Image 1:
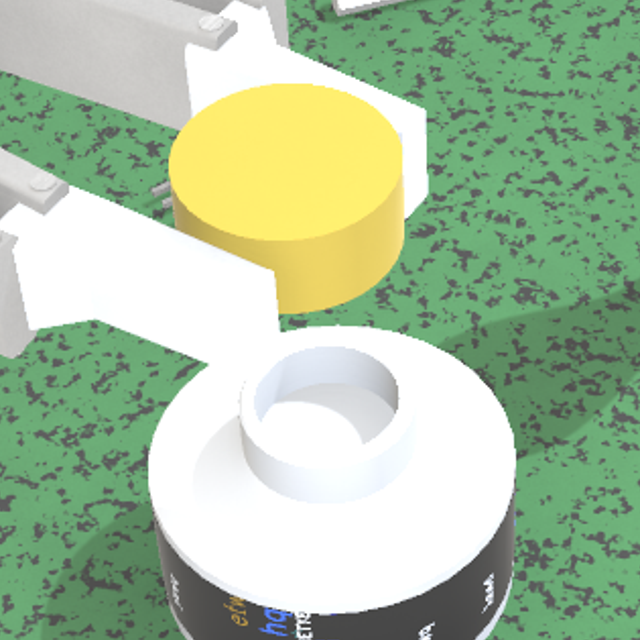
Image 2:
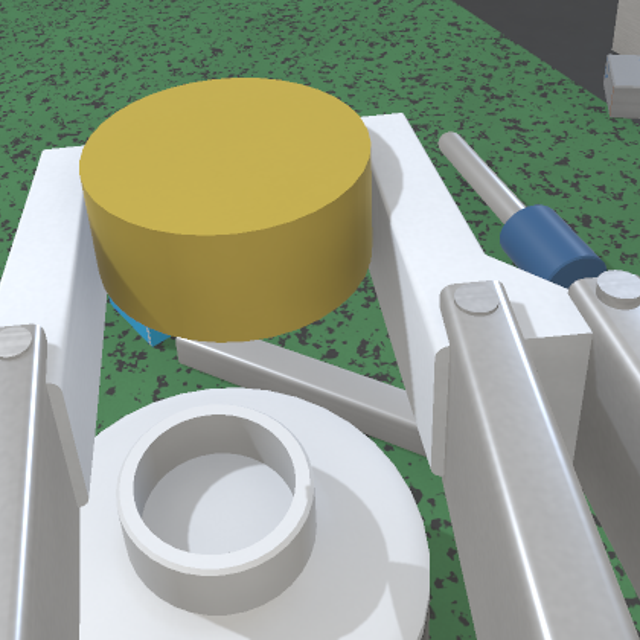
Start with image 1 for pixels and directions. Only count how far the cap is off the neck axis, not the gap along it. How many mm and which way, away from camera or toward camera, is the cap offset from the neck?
6.4 mm toward the camera.
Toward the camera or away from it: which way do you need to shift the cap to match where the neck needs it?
Away
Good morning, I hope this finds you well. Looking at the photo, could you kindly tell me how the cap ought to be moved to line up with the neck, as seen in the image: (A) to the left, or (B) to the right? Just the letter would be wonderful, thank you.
B
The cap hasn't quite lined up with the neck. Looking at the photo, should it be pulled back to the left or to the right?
It should be pulled back to the right.
